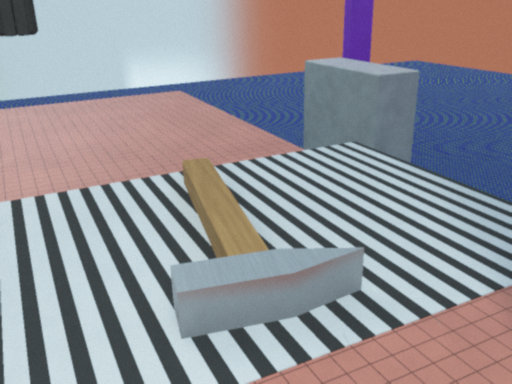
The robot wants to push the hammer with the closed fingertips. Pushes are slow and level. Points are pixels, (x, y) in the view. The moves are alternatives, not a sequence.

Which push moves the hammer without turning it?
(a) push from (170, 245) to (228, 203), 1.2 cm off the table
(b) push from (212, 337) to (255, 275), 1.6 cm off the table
(b)

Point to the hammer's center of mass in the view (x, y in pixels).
(249, 276)

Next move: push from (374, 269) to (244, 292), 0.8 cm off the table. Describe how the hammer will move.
It slides, and turns clockwise by about 15° (seen from above).

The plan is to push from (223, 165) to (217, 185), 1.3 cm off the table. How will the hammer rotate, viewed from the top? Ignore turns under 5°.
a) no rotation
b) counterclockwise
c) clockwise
a
